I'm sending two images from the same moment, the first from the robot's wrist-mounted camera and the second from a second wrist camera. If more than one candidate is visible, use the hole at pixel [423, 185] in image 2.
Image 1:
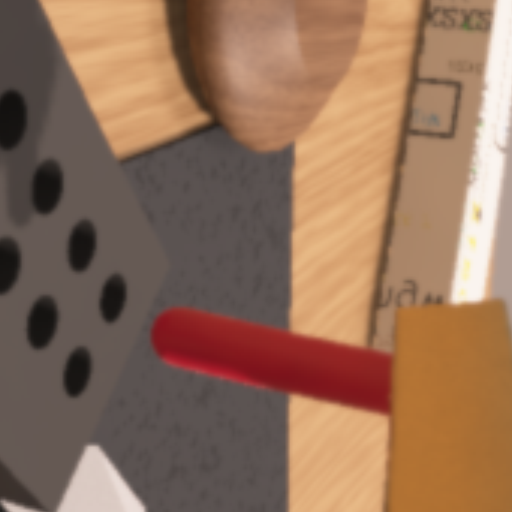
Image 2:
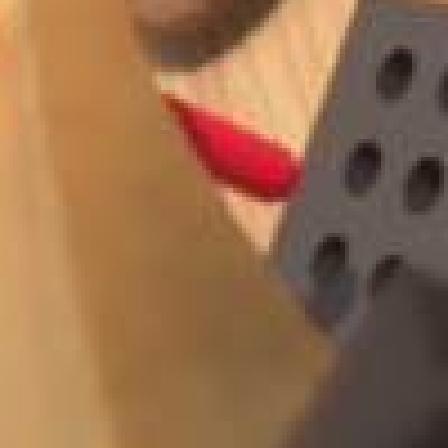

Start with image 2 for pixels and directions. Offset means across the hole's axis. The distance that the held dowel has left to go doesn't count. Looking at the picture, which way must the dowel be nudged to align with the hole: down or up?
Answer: Up

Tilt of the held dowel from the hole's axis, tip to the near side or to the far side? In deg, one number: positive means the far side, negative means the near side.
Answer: 1

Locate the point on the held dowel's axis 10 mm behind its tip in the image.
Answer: (219, 151)

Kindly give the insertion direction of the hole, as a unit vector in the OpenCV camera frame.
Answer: [0.82, 0.33, 0.46]

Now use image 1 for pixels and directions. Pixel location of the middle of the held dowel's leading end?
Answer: (154, 329)

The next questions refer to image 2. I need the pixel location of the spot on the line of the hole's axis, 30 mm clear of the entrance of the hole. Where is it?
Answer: (209, 100)

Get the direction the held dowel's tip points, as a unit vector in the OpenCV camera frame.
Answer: [0.80, 0.37, 0.48]

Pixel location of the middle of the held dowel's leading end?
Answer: (291, 183)

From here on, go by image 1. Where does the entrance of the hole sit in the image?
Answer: (42, 322)

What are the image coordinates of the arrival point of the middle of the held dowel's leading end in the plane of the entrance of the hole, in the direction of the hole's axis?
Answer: (25, 301)

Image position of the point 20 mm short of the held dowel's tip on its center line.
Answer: (325, 370)

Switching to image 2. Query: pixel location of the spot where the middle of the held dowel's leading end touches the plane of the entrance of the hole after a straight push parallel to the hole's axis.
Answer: (410, 228)

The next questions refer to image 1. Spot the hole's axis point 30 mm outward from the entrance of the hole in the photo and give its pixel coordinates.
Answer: (273, 371)

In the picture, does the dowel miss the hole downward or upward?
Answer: It misses upward in the picture.

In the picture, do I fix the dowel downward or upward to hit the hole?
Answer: Fix it downward in the picture.

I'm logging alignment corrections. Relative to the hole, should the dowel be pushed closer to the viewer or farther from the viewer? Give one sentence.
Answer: It should be pushed farther from the viewer.
